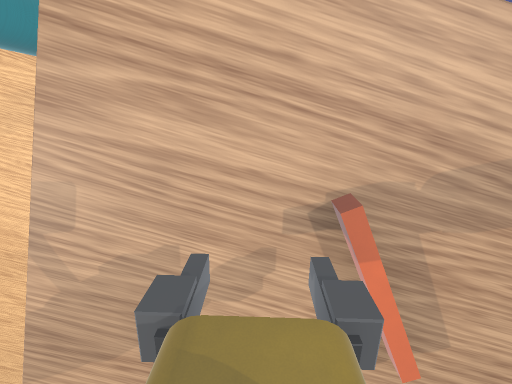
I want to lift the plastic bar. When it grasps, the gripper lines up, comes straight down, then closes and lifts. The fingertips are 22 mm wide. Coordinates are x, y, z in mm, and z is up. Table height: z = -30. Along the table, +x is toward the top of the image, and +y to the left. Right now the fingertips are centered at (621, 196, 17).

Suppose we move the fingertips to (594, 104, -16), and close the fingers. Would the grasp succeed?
Yes.

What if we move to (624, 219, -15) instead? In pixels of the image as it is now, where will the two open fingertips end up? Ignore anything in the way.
(188, 240) and (274, 243)

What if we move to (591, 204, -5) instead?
(206, 284) and (292, 286)

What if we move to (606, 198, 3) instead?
(211, 273) and (302, 276)

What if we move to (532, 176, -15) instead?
(244, 334) and (320, 337)

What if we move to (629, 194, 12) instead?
(214, 252) and (312, 255)

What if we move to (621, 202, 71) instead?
(177, 328) and (314, 332)

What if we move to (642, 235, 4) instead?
(157, 230) and (253, 232)
